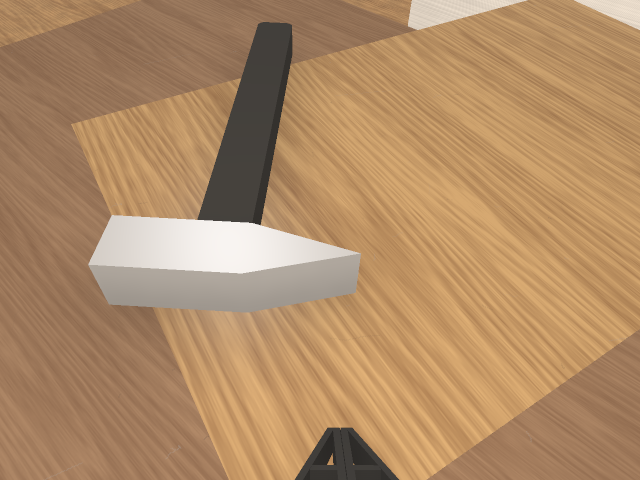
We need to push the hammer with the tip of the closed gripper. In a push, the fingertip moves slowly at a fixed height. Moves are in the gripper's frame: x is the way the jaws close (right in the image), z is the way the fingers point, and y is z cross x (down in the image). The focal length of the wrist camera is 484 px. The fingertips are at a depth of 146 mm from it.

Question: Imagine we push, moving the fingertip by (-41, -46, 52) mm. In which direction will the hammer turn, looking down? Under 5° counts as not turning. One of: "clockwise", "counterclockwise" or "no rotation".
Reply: no rotation

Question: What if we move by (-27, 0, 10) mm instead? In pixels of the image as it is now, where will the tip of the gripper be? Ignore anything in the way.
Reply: (253, 422)

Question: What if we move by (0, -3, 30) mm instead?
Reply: (334, 387)

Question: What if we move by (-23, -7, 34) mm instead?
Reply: (271, 373)

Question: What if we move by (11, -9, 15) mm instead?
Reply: (369, 389)
